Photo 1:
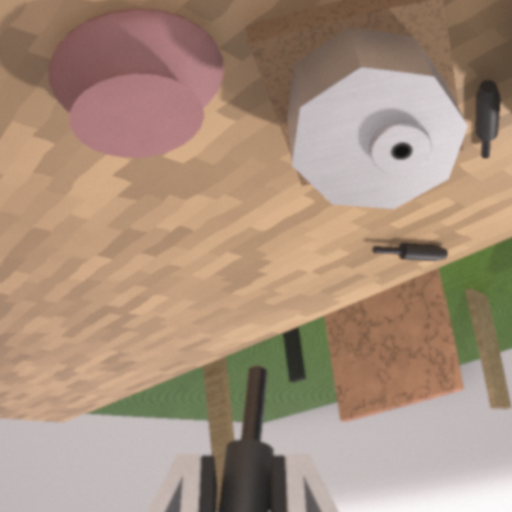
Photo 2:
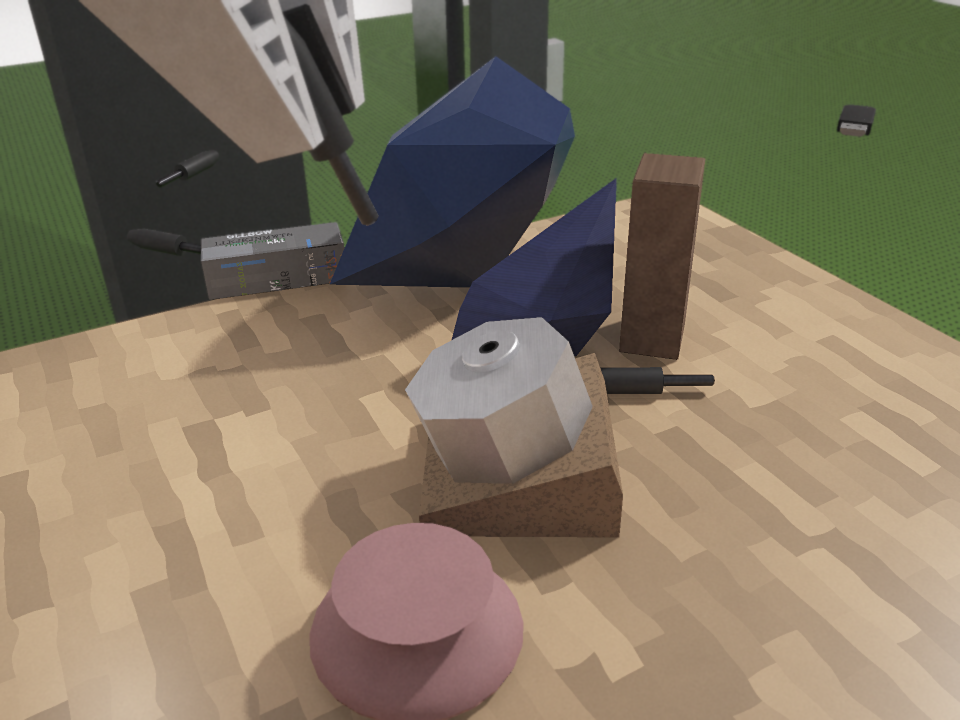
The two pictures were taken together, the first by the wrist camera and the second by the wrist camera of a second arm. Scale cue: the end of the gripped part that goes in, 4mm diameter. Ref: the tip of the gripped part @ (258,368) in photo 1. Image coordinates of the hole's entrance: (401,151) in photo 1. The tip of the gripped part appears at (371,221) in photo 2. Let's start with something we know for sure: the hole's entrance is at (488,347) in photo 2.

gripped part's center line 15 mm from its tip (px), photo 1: (251,435)
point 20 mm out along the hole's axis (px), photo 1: (417,200)
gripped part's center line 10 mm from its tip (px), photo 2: (350,182)
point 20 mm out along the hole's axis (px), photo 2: (464,289)
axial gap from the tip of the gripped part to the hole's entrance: 62.1 mm
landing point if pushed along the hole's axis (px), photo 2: (472,437)
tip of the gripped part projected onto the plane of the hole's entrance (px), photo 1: (254,175)
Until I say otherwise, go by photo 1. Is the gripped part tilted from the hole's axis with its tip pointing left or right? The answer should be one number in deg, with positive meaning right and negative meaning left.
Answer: 5.7
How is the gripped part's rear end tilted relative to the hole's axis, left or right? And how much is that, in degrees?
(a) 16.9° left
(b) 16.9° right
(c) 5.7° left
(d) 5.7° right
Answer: c
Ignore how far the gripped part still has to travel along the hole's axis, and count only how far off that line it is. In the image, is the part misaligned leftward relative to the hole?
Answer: Yes
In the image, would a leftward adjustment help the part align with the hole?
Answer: No
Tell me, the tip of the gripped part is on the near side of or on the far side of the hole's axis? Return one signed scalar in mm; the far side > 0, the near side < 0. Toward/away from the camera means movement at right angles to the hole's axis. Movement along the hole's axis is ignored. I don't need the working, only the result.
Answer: 0.6
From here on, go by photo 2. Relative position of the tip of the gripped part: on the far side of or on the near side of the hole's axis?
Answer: near side
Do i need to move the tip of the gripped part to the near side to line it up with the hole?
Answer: no
